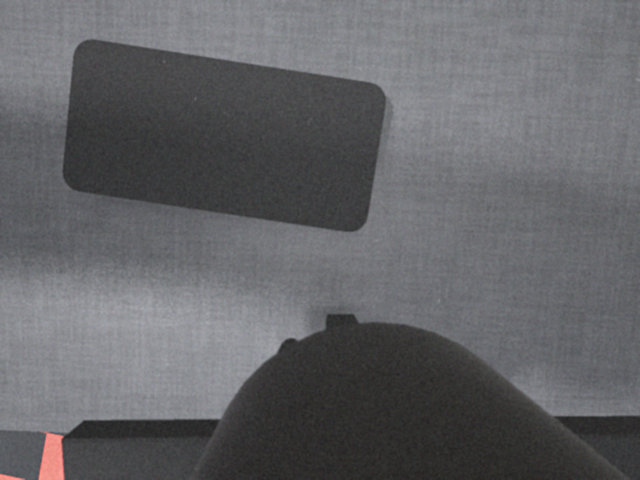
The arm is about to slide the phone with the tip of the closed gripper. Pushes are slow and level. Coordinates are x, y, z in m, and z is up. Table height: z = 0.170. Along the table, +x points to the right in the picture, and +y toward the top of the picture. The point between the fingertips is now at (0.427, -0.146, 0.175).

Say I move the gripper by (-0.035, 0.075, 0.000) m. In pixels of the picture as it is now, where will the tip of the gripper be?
(270, 178)

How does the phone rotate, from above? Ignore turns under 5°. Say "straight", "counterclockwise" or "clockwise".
counterclockwise
